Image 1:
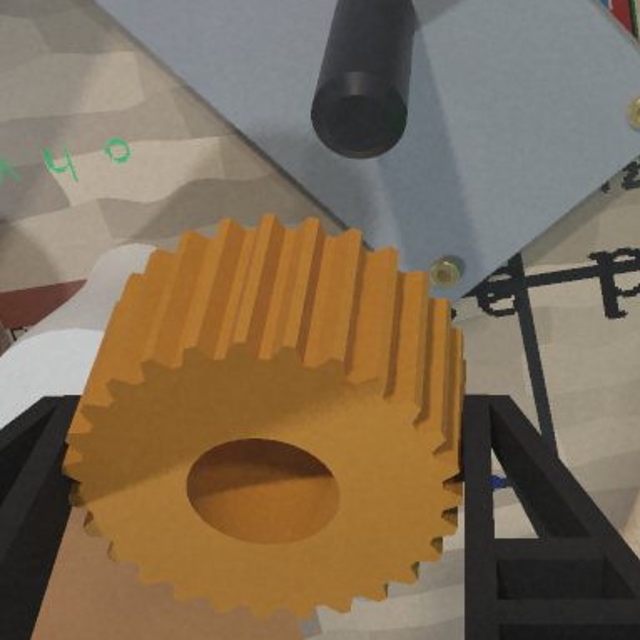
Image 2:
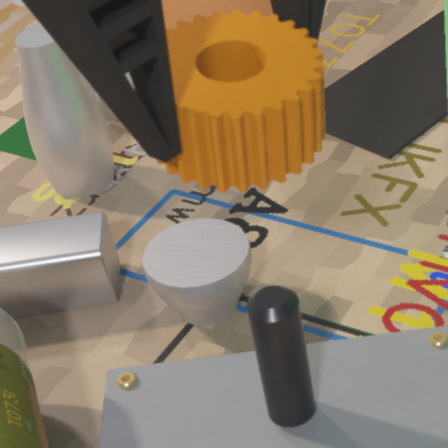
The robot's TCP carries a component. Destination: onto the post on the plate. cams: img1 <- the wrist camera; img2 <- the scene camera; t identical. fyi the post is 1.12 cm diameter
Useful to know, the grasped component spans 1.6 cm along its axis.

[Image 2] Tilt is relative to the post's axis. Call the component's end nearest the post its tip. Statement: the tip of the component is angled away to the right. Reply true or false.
false
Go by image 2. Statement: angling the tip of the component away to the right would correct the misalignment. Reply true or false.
true
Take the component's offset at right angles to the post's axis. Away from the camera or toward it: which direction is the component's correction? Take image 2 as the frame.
Away from the camera.
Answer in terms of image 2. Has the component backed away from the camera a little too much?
No
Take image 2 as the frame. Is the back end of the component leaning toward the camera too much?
Yes
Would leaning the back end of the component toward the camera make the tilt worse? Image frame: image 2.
Yes
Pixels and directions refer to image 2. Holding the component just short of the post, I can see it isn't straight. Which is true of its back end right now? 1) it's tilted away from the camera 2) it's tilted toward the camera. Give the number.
2
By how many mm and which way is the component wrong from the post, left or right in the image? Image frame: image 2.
1 mm left
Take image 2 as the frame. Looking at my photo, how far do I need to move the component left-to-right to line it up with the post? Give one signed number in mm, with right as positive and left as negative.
+1 mm
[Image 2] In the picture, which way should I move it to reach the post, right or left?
right
